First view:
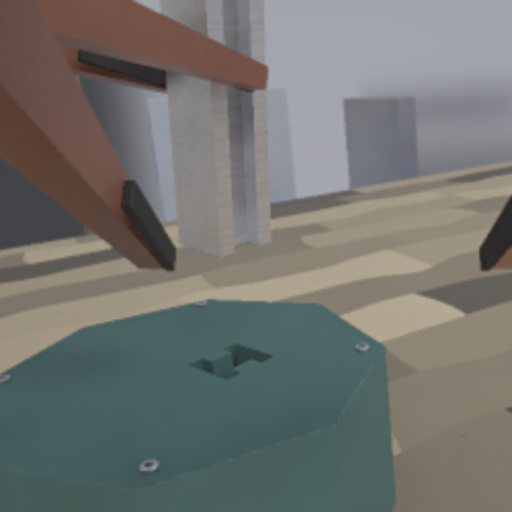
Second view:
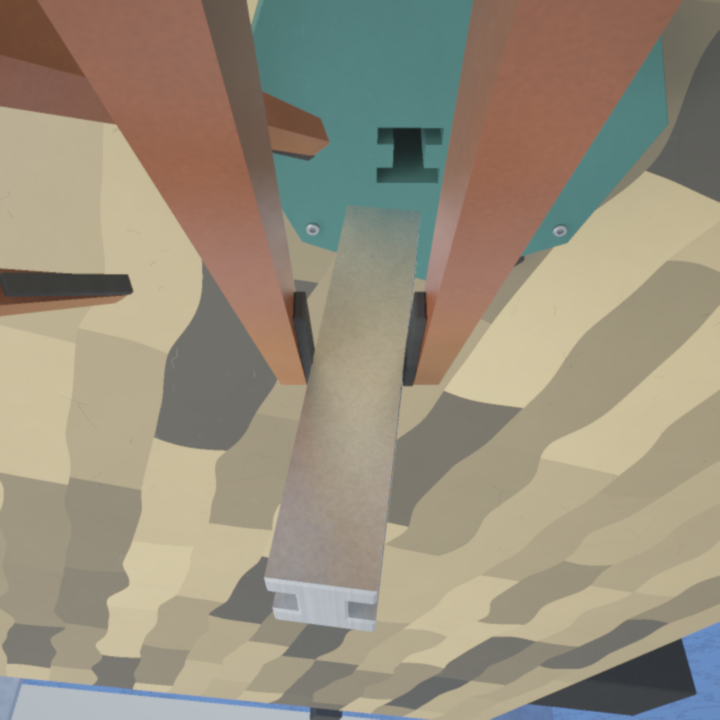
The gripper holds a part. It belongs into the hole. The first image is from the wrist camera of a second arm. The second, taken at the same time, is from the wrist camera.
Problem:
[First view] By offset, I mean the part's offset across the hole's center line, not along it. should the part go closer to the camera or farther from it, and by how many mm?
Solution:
farther from the camera, 8.7 mm

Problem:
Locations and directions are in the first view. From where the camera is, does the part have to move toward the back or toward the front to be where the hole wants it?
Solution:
back

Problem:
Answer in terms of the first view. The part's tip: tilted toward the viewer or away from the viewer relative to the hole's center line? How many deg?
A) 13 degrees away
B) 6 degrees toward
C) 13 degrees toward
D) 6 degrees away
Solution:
D

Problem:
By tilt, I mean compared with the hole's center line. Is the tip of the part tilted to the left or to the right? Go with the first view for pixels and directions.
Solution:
The tip is tilted to the left.
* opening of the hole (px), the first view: (231, 360)
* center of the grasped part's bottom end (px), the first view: (225, 243)
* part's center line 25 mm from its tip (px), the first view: (221, 162)
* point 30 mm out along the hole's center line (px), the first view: (219, 273)
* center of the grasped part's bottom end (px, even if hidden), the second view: (383, 235)
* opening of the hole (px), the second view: (408, 156)
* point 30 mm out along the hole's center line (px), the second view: (412, 217)
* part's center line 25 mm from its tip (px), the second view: (372, 299)
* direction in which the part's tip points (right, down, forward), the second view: [0.13, -0.76, 0.63]
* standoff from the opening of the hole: 41.6 mm
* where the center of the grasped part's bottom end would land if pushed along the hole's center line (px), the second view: (381, 148)
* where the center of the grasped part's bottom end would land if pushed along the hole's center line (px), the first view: (241, 370)
